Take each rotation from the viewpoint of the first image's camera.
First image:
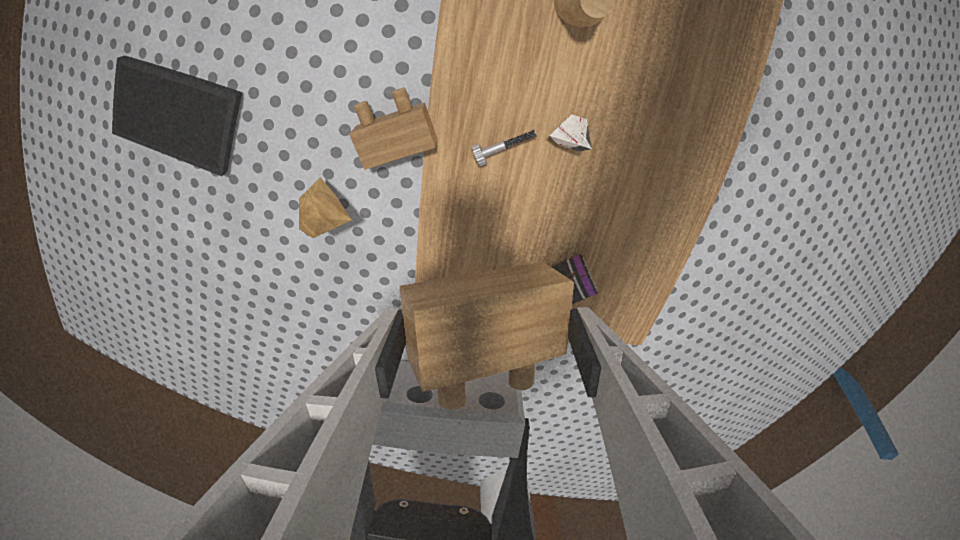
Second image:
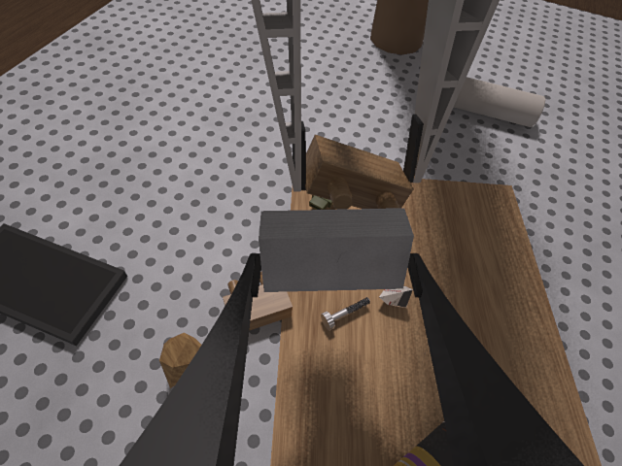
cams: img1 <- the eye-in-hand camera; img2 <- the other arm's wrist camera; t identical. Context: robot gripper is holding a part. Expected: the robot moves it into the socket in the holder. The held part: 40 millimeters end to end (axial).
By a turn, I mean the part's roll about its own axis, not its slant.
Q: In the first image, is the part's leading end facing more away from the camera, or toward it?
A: away
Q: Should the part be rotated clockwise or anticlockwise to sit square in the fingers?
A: clockwise
